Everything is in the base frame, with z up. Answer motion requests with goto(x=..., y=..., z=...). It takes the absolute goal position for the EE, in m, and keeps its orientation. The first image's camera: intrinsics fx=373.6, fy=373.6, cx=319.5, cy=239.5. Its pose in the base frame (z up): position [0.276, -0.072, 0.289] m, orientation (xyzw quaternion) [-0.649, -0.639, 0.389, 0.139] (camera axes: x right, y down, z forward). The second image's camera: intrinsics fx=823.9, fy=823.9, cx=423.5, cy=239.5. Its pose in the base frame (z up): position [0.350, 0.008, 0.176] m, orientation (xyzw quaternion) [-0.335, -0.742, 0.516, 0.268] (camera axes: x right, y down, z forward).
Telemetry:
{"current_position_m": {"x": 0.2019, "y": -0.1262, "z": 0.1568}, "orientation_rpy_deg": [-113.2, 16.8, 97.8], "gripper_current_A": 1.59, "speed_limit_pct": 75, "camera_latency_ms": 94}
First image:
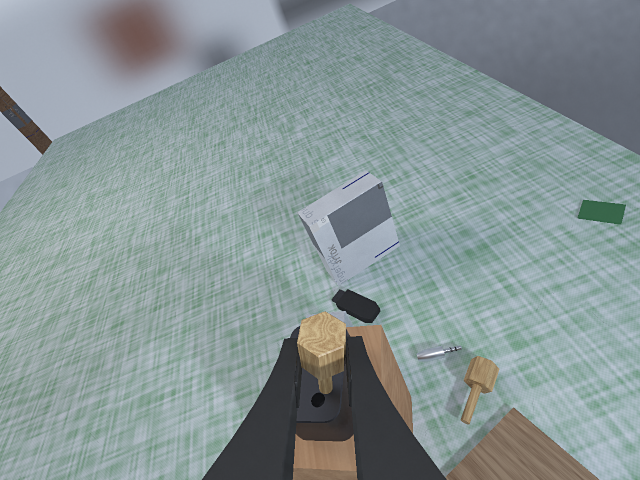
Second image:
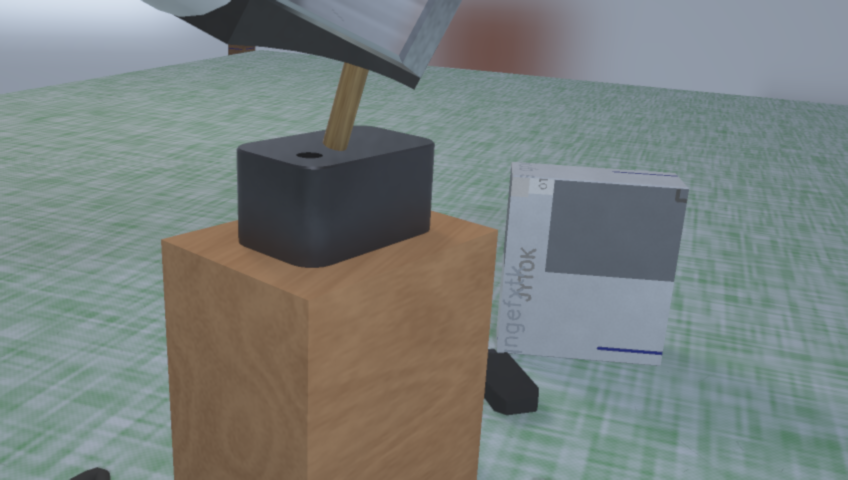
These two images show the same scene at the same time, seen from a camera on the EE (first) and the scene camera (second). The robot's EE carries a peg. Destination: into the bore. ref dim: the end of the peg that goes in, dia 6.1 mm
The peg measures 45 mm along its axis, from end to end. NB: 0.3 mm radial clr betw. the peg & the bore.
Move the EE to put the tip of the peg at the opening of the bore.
goto(x=0.2064, y=-0.1303, z=0.1542)
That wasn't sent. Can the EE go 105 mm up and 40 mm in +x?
goto(x=0.2419, y=-0.1262, z=0.2618)
